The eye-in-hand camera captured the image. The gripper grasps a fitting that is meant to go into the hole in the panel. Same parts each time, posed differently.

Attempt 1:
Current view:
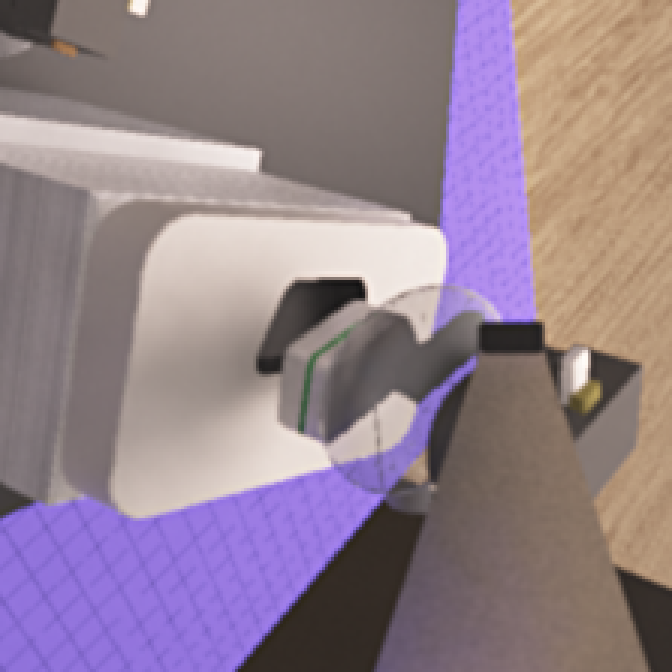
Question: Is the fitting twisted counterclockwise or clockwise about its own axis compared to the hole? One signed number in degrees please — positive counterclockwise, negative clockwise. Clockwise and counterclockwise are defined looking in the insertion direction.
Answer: 25
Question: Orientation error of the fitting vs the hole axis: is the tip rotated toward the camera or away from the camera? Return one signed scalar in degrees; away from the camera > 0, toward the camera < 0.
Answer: 0
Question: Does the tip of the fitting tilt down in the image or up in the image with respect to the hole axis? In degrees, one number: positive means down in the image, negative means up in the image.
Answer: 0
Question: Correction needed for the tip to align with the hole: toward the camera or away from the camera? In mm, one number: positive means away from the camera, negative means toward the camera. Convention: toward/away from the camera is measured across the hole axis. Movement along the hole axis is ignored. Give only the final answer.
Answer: 3
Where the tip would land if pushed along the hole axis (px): x=302, y=346
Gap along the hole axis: 6 mm

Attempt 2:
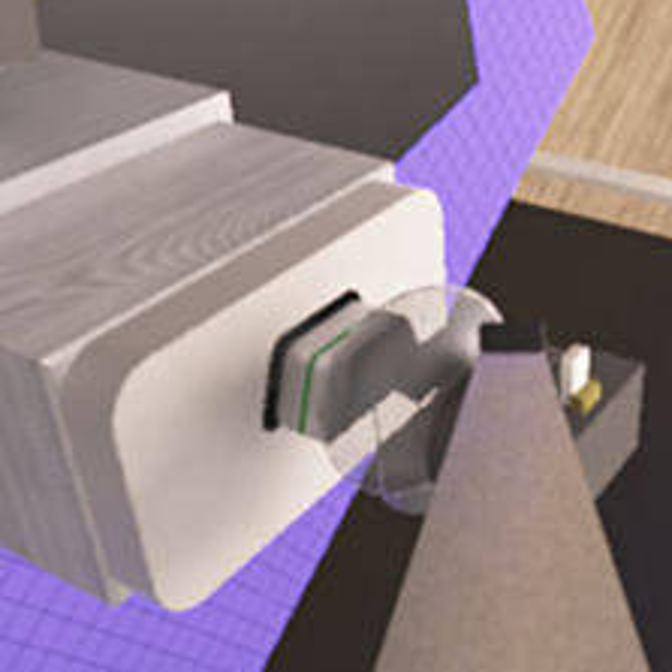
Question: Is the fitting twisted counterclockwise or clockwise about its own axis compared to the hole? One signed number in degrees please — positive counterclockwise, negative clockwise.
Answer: 0
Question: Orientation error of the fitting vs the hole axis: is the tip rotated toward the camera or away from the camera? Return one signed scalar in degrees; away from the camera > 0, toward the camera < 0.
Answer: 0
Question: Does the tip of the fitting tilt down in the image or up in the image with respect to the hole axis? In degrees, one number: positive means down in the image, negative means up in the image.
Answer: 0
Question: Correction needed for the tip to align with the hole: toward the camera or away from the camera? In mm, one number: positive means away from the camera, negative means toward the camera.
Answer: 0
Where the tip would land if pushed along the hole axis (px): x=320, y=352
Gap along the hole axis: 1 mm
